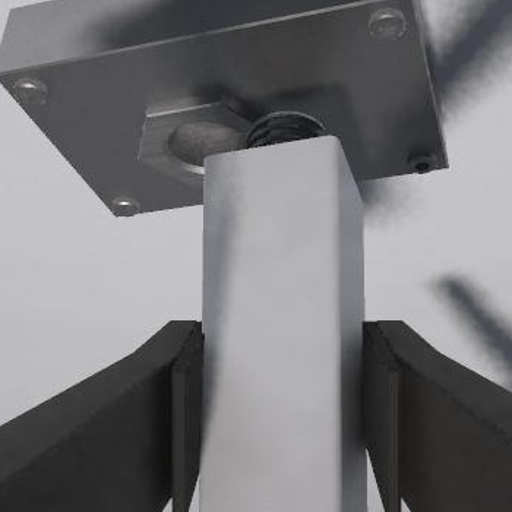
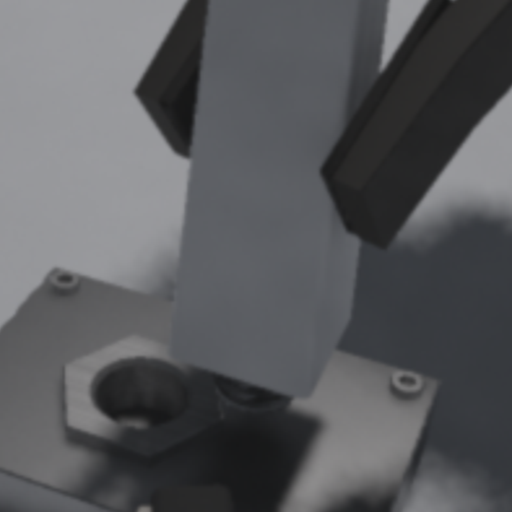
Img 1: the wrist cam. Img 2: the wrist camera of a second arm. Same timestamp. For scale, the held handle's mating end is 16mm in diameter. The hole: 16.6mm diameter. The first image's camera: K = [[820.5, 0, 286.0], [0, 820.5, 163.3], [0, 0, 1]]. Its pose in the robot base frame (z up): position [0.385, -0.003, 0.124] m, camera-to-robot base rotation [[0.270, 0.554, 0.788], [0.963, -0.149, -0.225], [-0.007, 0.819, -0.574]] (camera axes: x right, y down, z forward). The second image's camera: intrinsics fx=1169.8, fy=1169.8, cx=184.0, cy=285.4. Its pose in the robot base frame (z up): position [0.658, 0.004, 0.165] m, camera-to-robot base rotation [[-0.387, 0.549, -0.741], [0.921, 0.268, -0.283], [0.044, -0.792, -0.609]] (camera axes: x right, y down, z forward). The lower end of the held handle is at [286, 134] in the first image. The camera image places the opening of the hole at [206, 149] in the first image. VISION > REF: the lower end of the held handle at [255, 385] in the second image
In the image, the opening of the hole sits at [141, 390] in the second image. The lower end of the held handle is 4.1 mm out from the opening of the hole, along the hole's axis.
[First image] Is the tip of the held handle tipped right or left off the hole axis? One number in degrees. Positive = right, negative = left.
-0.4
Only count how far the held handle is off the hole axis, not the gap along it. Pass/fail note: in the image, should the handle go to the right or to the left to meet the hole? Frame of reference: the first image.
To the left
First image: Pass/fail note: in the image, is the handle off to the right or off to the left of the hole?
Off to the right
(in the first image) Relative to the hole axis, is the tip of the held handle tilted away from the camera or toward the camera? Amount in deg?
away, 0.4°
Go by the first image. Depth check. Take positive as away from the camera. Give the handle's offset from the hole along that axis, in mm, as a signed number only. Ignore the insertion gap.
-12.0
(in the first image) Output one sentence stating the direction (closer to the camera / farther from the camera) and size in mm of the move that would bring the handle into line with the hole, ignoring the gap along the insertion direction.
Move it 12.0 mm farther from the camera.
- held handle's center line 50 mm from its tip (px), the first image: [286, 377]
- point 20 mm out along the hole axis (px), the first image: [200, 231]
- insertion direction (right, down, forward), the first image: [0.01, -0.82, 0.57]
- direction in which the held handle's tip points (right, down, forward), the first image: [0.00, -0.82, 0.58]
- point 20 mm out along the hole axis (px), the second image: [143, 303]
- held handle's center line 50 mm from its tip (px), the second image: [284, 140]
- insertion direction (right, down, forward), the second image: [-0.04, 0.79, 0.61]
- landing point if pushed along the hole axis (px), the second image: [253, 402]
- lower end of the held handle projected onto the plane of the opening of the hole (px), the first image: [286, 118]
